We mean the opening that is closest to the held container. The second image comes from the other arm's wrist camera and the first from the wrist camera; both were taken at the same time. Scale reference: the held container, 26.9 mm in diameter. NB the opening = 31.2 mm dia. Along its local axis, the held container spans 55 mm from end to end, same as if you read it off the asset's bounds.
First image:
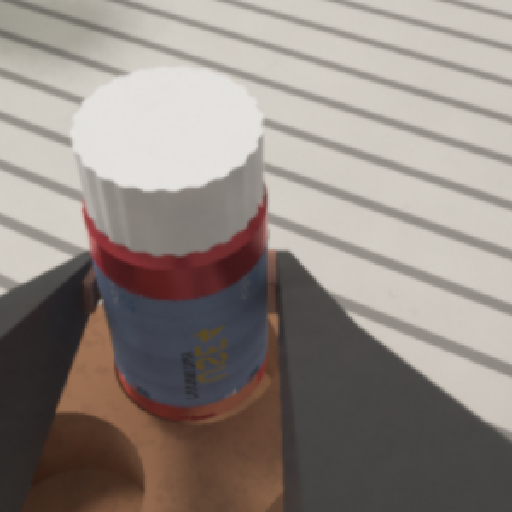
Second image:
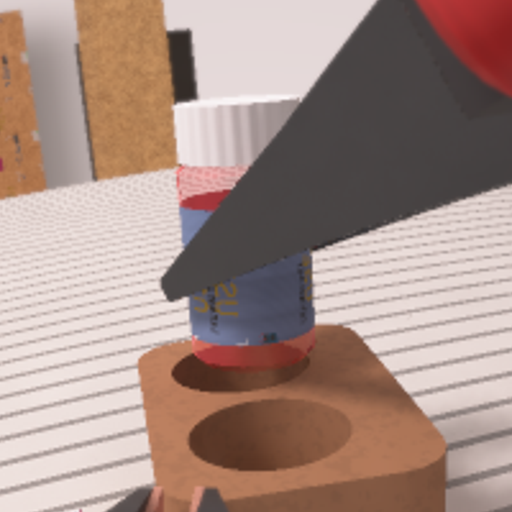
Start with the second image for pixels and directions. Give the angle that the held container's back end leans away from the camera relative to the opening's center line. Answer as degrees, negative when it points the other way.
1

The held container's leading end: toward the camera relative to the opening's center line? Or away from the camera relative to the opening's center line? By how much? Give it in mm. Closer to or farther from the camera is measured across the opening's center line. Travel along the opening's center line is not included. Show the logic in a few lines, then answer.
The second image: bottom at x=254, y=353, opening at x=240, y=365
The first image: bottom at x=193, y=362, opening at x=196, y=351
Let g be the gap along the axis, d the offset away from the second image's camera, and s the offset to the right in the second image
s ≈ 3.5 mm
In the second image it looks 2.2 mm out along the axis: 0.93 g + 0.36 d = 2.2
In the first image it looks -0.9 mm across the axis (right is positive): 0.83 d + 0.56 s = -0.9
Solving: g = 3.7 mm, d = -3.4 mm
Answer: toward, 3.4 mm

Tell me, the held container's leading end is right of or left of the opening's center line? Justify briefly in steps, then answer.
Bottom at x=254, y=353, opening at x=240, y=365
Gap along the axis ≈ 3.8 mm
Pushed straight in, it lands at x=256, y=369
Its miss has a component of 15.5 px right
Scale that way ≈ 4.48 px/mm
Offset = 15.5 / 4.48 = 3.5 mm
Answer: right

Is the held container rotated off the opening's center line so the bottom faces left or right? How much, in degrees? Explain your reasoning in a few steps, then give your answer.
Bottom at x=254, y=353
50 mm back along its center line: x=238, y=126
If it were straight, that would be at x=233, y=127
The difference has a component of 4.6 px right
At about 4.95 px/mm, that's 4.6 / 4.95 = 0.9 mm
Its back end leans asin(0.9 / 50) = 1° that way, so its bottom points left
Answer: left, 1°

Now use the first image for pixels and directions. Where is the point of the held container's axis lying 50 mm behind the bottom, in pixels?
x=170, y=154

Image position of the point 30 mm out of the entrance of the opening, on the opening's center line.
x=181, y=244

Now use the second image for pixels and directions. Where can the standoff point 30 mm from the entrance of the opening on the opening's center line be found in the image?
x=227, y=236

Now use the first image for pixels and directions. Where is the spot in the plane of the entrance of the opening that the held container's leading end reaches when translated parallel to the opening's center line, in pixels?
x=194, y=373

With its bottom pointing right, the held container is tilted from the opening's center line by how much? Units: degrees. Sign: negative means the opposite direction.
-1

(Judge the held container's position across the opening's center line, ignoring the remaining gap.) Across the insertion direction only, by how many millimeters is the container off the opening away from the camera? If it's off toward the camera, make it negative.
-4.8 mm

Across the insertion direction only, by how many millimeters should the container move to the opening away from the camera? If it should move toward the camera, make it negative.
+4.8 mm
